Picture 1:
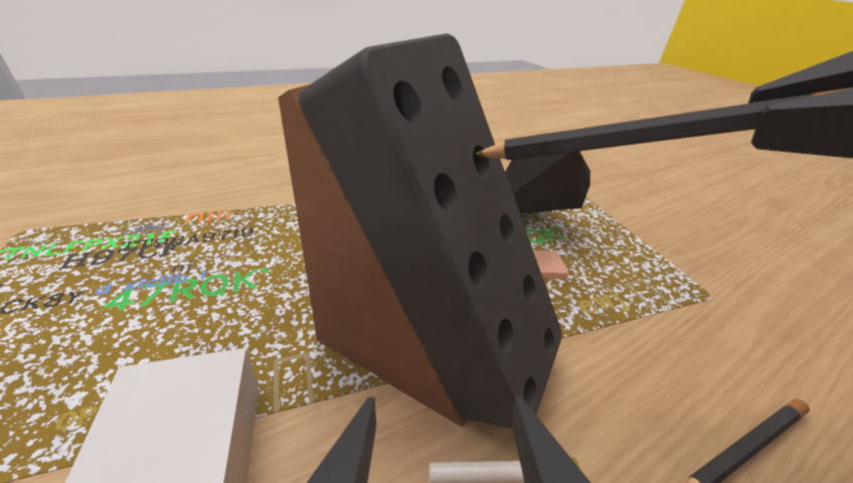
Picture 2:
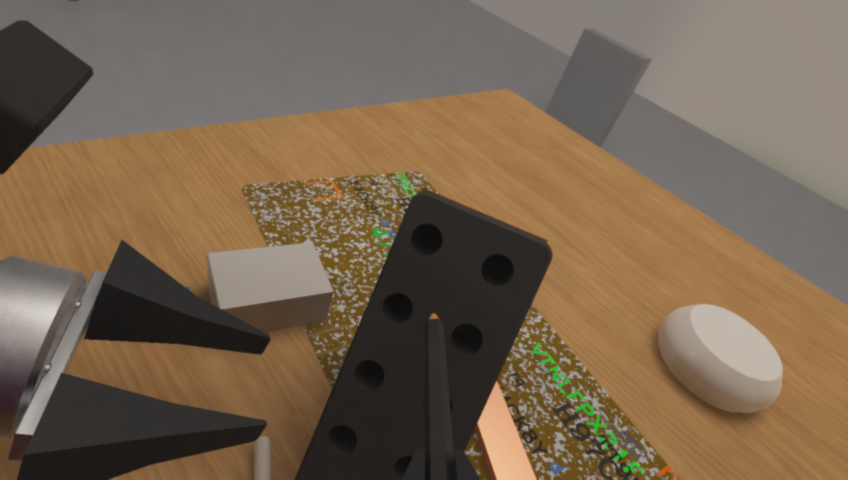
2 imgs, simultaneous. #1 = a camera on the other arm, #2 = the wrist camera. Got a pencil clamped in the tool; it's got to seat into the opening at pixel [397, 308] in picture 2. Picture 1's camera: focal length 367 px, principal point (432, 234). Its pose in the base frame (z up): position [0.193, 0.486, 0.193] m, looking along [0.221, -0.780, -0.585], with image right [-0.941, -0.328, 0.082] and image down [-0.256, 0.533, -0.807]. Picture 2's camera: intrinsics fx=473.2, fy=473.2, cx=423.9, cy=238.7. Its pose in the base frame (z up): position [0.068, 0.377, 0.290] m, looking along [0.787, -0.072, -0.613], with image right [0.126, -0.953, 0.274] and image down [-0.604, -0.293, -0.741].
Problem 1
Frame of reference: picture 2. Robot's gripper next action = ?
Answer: Swing the pencil's rear end 6° left and 15° up in the image, pivoting on its leading end. Shift the pencil 18.1 mm left. Then push it straight in.
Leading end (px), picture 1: (476, 154)
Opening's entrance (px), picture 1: (445, 191)
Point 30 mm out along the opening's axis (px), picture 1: (516, 173)
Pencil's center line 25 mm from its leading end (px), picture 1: (541, 145)
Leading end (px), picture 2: (433, 313)
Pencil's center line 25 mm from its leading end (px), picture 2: (434, 342)
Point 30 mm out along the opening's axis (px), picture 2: (385, 324)
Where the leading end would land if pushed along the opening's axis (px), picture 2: (435, 308)
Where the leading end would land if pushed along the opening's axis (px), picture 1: (457, 160)
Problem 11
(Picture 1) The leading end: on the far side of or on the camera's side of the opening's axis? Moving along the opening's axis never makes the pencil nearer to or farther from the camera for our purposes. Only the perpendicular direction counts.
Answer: Far side
